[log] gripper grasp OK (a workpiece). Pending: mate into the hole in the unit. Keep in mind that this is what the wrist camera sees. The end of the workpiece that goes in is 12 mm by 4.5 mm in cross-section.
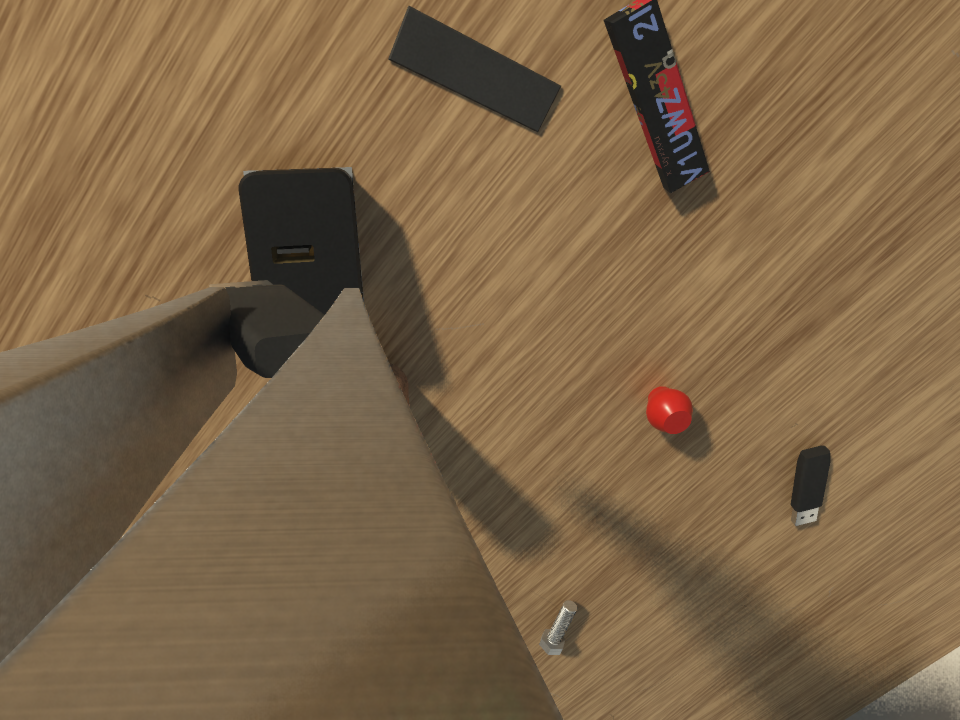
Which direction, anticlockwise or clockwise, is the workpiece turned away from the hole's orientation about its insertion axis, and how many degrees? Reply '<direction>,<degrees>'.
clockwise,3

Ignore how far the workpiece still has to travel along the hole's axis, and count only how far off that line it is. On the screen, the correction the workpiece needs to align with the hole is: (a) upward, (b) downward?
(b) downward

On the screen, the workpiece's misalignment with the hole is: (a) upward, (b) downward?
(a) upward

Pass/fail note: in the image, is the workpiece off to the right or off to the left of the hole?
Off to the left

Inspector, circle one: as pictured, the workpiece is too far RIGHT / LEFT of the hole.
Left

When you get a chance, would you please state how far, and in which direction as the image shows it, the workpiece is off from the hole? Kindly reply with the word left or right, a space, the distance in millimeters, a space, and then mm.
left 4.1 mm

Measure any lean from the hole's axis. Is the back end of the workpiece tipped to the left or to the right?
right

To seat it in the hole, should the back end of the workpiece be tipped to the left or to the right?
left

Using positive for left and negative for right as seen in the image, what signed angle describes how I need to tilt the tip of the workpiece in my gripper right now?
-19°
